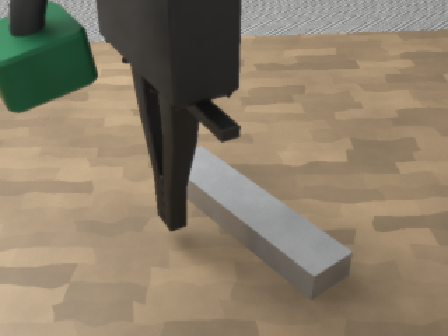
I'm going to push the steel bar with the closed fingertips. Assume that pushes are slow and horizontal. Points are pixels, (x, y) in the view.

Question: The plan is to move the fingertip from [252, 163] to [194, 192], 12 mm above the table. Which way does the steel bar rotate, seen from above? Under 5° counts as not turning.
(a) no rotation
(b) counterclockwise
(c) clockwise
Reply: b
